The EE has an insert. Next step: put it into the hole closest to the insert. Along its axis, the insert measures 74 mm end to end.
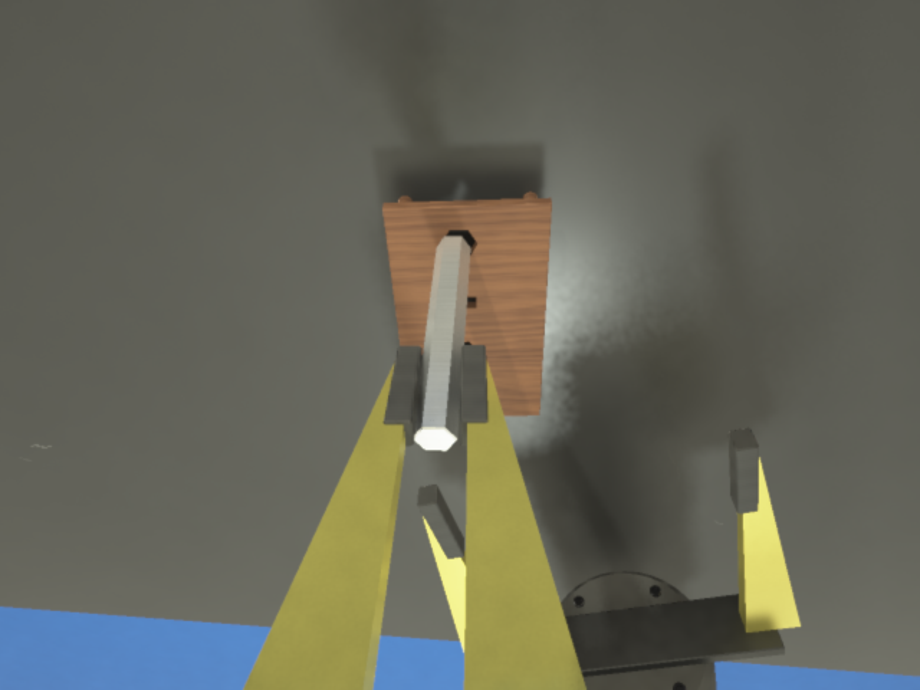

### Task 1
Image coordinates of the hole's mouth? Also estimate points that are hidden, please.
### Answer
(459, 244)
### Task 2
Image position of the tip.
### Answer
(453, 247)
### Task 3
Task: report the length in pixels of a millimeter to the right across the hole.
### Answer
3.1
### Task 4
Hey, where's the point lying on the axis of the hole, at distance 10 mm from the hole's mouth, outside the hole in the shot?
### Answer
(458, 260)
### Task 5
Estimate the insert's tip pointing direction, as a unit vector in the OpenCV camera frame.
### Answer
[0.06, -0.74, 0.68]
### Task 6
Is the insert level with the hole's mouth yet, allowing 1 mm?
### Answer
yes
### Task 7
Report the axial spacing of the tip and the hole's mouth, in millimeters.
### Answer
0.9 mm
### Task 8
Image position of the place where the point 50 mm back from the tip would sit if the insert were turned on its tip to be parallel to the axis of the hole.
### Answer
(449, 344)
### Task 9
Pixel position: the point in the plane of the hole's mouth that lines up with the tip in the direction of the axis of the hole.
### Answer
(453, 245)
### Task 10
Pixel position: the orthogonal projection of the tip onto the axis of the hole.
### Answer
(459, 245)
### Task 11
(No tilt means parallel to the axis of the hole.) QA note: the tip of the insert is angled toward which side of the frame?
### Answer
Right
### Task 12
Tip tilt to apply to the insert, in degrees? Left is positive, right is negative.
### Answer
+2.1°
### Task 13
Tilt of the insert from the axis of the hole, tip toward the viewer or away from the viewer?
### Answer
toward
